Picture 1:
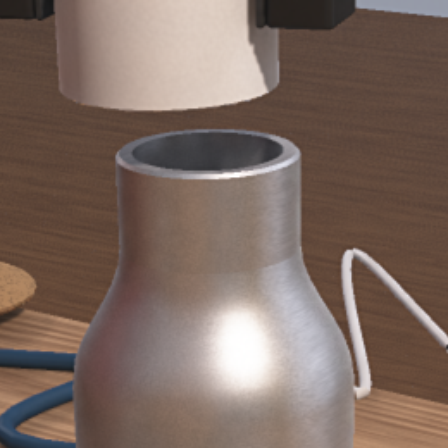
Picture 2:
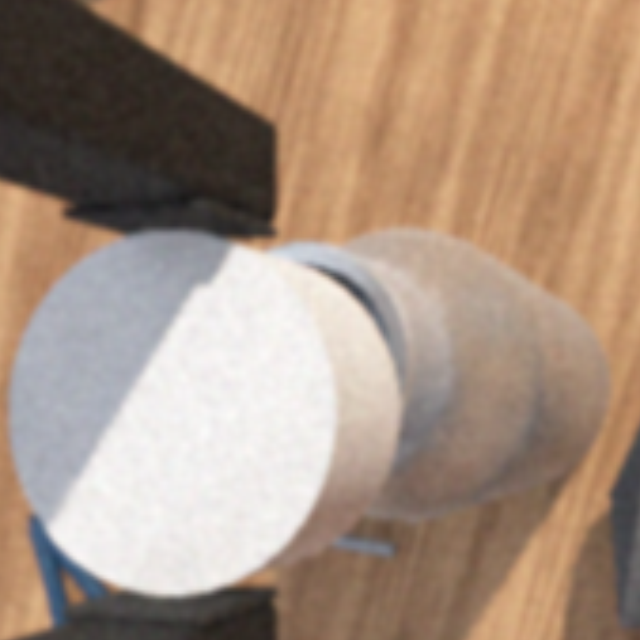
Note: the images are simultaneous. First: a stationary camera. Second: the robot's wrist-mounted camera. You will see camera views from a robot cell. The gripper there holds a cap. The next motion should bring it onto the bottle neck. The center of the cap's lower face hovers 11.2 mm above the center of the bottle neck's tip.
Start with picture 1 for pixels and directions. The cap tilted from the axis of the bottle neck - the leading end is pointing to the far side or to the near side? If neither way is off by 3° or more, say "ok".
ok
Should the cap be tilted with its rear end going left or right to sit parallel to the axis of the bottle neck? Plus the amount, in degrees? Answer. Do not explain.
right, 0.5°
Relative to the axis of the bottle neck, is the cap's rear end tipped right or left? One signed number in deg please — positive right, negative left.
-0.5
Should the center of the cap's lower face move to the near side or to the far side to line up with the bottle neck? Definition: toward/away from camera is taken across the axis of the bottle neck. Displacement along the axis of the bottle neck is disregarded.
near side
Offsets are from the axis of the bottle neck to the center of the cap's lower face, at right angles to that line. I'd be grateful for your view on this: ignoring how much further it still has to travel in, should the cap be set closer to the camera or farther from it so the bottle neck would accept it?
closer
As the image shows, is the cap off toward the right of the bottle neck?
No
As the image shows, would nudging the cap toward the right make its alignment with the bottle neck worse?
No
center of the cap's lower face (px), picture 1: (169, 85)
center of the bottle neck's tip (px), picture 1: (207, 150)
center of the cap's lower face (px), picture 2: (255, 412)
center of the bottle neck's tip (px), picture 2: (299, 361)
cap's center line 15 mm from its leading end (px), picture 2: (189, 412)
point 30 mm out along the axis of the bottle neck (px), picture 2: (173, 345)
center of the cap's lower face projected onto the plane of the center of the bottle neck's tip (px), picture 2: (295, 412)
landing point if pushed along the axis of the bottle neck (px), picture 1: (171, 147)
